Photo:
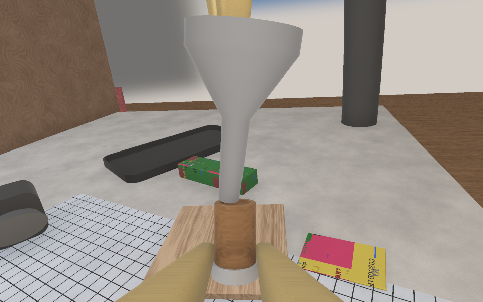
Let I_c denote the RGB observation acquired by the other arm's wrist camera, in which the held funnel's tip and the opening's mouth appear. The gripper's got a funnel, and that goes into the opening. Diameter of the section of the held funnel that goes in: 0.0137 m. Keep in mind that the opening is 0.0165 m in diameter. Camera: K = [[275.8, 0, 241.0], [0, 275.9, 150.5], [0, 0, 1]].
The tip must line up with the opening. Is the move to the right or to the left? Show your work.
Tip at (229, 198), opening at (235, 202)
Gap along the axis ≈ 2.1 mm
Pushed straight in, it lands at (229, 202)
Its miss has a component of 6.2 px to the left
Scale that way ≈ 1.89 px/mm
Offset = 6.2 / 1.89 = 3.3 mm
Answer: Right
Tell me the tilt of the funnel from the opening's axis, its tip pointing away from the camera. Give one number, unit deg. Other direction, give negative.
18
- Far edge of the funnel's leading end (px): (229, 193)
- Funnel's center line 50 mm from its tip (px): (237, 103)
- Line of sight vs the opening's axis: 79 degrees
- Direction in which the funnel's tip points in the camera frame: [-0.09, 0.95, 0.31]
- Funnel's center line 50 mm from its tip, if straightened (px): (228, 103)
